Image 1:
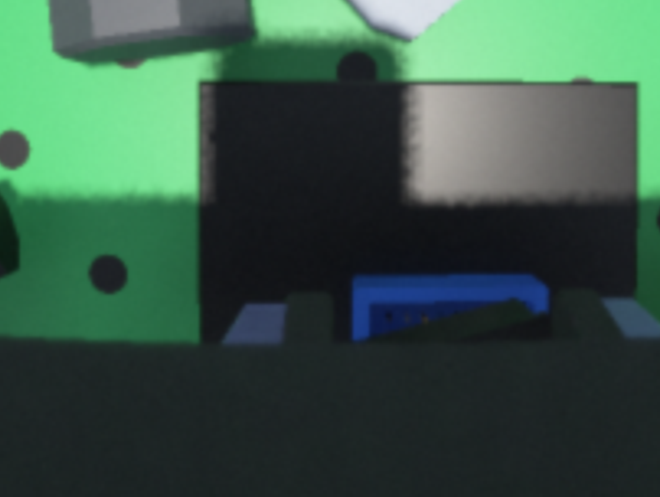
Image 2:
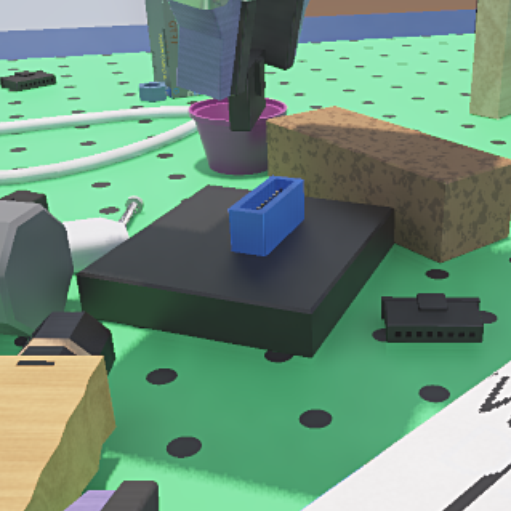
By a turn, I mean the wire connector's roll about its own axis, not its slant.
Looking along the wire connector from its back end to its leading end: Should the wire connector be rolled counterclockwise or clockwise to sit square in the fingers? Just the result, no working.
clockwise
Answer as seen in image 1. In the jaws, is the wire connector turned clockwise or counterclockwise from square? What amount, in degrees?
counterclockwise, 15°
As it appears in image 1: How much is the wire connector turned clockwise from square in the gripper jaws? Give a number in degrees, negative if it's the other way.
-15
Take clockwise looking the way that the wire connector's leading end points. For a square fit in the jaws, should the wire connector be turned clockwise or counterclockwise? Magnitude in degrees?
clockwise, 15°
